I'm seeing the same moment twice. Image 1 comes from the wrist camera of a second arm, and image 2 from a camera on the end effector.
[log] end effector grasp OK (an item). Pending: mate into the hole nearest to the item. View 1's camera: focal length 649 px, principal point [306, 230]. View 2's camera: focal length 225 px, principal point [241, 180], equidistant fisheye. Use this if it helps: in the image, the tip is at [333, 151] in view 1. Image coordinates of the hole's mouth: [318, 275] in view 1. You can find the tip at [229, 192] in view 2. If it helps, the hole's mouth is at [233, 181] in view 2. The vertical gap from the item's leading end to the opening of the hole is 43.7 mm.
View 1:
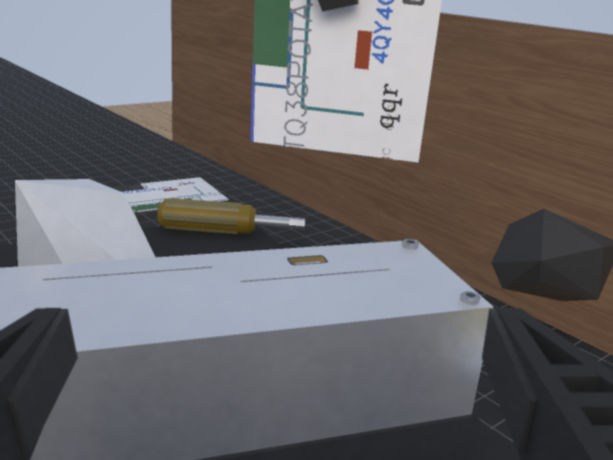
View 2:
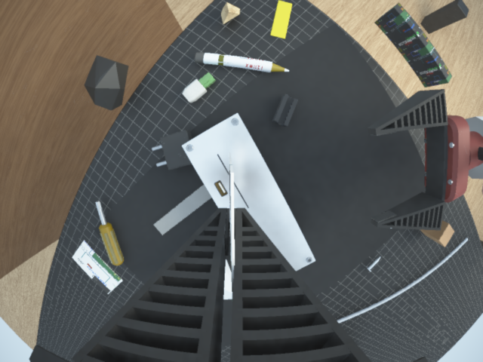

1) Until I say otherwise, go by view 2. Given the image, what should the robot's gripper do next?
Tilt the item's rear end 3 degrees to the left, pivoting on its tip. Turn it 29 degrees anticlockwise, as seen from its rear end. Shift the item 0.8 mm to the right and 1.2 mm toward the bottom of the picture. Then guide it straight in.
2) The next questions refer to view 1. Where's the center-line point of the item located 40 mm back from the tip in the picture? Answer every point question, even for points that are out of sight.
[344, 20]
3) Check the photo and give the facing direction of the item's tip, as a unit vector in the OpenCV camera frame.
[-0.06, 0.90, 0.43]
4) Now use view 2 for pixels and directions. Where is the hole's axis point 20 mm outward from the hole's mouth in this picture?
[232, 186]
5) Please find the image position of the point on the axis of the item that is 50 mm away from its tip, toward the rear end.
[231, 219]
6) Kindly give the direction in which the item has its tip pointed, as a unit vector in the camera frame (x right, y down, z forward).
[-0.06, -0.19, 0.98]
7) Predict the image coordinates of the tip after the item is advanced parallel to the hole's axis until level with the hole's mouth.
[232, 180]
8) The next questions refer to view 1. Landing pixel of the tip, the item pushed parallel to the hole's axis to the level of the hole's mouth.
[322, 274]
